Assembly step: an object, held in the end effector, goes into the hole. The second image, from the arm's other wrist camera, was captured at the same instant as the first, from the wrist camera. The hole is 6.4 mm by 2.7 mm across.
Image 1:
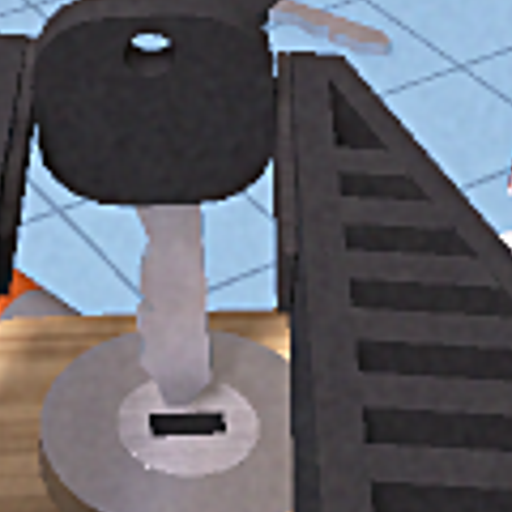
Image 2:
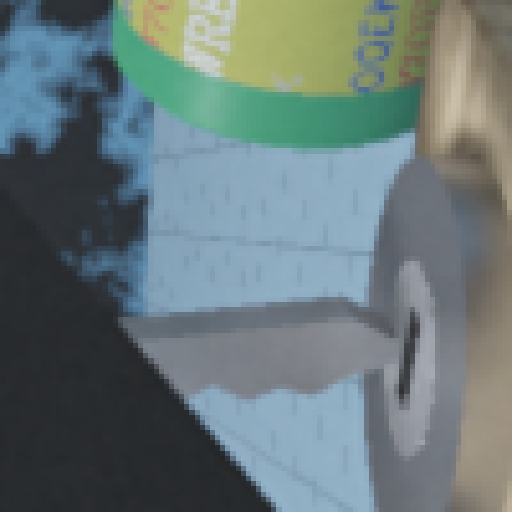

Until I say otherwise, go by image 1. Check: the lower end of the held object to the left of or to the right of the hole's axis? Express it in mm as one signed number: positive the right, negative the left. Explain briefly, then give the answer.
Tip at [177, 396], hole at [187, 424]
Gap along the axis ≈ 0.4 mm
Pushed straight in, it lands at [177, 399]
Its miss has a component of 11.8 px to the left
Scale that way ≈ 11.67 px/mm
Offset = 11.8 / 11.67 = 1.0 mm
=> -1.0

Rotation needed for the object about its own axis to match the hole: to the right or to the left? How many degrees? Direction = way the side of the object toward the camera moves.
Right, 8°

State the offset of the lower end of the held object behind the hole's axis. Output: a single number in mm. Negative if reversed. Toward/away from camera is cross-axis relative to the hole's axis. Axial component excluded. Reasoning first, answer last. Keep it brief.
Image 1: tip at [177, 396], hole at [187, 424]
Image 2: tip at [391, 339], hole at [409, 358]
Let g be the gap along the axis, d the offset away from image 1's camera, and s the offset to the right in image 1
s ≈ -1.0 mm
In image 1 it looks 2.2 mm out along the axis: 0.75 g + 0.66 d = 2.2
In image 2 it looks 1.1 mm out along the axis: 0.97 g + 0.19 d - 0.16 s = 1.1
Solving: g = 0.4 mm, d = 2.9 mm
=> 2.9

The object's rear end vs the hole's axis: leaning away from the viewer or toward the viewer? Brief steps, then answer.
Tip at [177, 396]
30 mm back along its center line: [156, 124]
If it were straight, that would be at [195, 99]
The difference has a component of 23.5 px toward the viewer
At about 7.01 px/mm, that's 23.5 / 7.01 = 3.4 mm
Its rear end leans asin(3.4 / 30) = 7° that way, so its tip points away from the viewer
=> Toward

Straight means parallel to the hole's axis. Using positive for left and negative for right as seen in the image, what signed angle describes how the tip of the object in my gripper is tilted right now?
-6°

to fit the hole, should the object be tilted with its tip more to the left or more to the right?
left
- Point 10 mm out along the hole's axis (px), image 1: [193, 329]
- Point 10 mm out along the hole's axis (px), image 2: [245, 351]
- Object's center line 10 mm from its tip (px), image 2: [233, 356]
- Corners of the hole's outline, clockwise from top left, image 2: [412, 302], [421, 324], [405, 414], [396, 391]
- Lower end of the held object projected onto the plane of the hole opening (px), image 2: [397, 340]

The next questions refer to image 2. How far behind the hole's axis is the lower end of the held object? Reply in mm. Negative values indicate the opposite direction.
2.9

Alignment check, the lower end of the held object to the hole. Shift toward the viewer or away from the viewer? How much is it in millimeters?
Toward, 2.9 mm

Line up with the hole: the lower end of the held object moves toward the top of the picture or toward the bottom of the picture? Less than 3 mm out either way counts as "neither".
neither

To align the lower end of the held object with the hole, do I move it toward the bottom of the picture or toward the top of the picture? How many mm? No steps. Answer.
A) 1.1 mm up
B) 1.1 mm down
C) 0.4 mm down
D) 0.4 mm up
B
